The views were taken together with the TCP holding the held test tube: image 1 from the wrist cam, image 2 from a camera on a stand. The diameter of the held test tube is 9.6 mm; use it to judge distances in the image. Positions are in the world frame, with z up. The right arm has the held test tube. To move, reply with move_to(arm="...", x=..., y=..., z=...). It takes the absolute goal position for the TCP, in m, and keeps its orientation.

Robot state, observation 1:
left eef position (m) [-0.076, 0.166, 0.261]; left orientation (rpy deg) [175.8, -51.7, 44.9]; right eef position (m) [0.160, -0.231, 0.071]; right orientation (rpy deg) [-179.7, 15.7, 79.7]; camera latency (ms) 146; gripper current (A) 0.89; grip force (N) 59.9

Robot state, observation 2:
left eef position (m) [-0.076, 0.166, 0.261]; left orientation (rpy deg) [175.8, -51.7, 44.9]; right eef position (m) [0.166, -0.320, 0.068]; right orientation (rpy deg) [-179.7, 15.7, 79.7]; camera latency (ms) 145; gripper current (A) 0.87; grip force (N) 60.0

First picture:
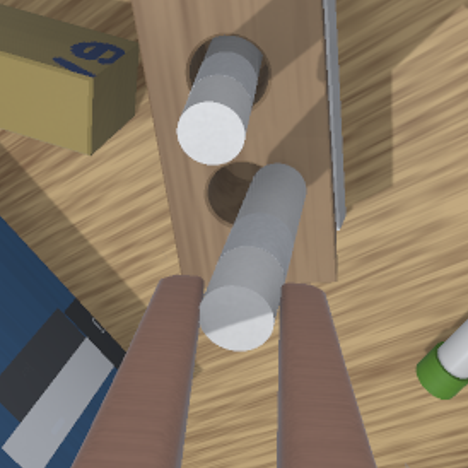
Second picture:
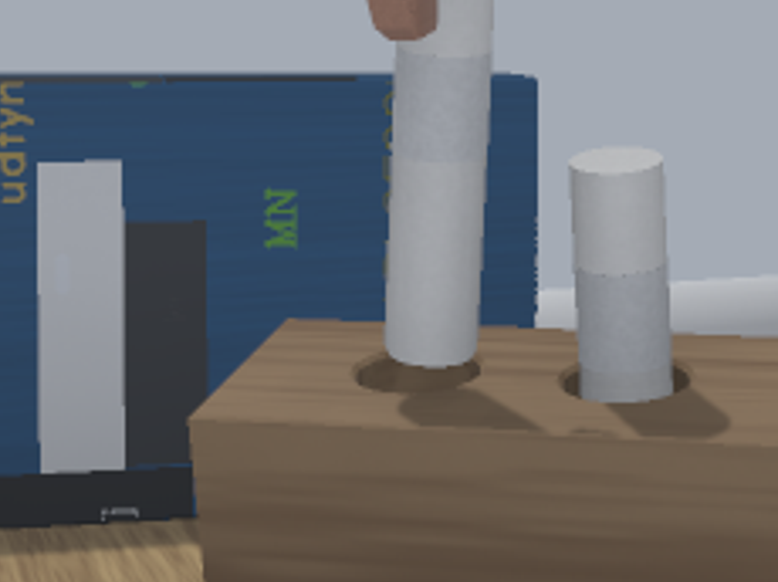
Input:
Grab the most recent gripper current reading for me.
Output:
0.87 A

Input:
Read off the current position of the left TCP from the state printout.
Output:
[-0.076, 0.166, 0.261]

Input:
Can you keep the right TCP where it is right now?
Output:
move_to(arm="right", x=0.166, y=-0.320, z=0.068)
